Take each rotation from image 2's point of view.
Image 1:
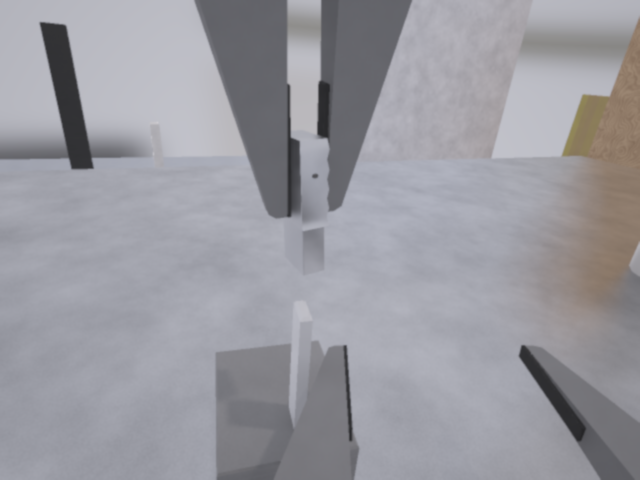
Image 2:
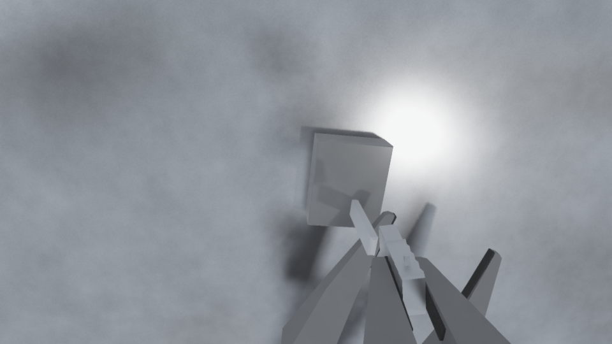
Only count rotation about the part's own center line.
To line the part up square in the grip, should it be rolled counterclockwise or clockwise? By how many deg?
7.5° clockwise

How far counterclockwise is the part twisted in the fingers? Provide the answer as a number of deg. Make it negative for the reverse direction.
7.5
